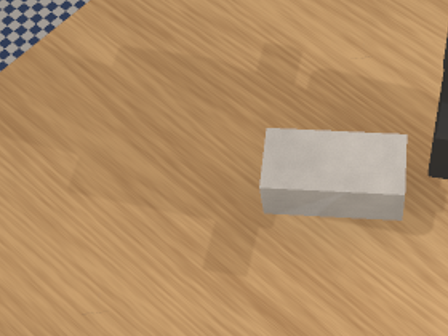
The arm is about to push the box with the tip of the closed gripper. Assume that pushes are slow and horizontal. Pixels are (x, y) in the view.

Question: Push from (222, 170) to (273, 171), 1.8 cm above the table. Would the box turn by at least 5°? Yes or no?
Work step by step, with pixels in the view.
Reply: In the view, it goes mostly right.
The center of mass is at (334, 174).
The push's line passes through the center of mass.
Pushing right, through the center of mass, slides it with almost no turn.
Answer: No
